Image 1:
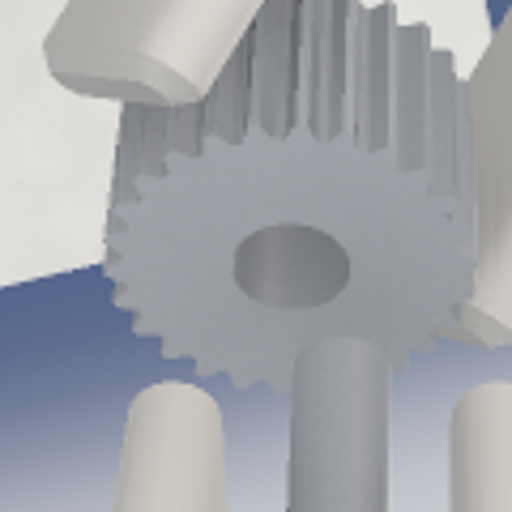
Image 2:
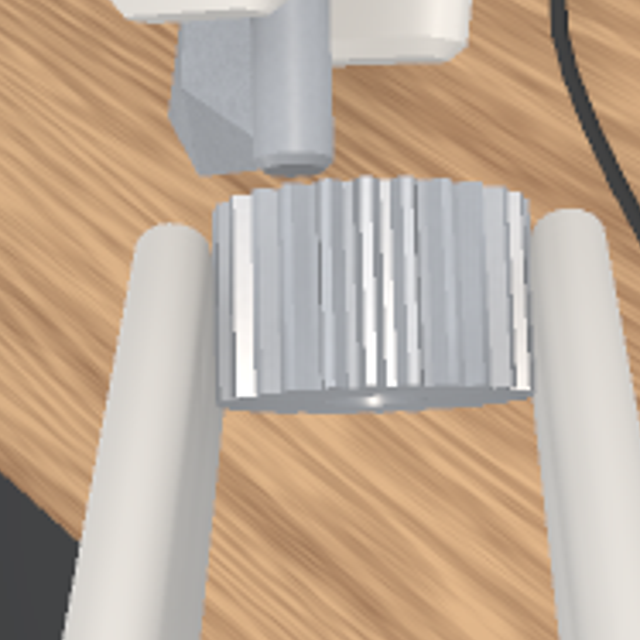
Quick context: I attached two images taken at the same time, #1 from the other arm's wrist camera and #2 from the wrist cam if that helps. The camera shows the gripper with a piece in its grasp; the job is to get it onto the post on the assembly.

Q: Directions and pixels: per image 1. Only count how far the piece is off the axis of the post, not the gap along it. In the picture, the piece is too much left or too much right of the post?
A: Too much left
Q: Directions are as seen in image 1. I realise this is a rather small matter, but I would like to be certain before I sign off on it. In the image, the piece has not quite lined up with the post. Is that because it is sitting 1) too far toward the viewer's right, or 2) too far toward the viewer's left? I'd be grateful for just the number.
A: 2
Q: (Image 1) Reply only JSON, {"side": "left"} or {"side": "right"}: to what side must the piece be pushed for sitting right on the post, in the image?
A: {"side": "right"}
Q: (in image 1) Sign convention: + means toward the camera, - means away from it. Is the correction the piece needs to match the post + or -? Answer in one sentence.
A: The correction is -.
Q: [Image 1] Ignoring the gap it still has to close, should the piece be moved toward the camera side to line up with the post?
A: No
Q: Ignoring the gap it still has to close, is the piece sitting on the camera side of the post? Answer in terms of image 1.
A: Yes
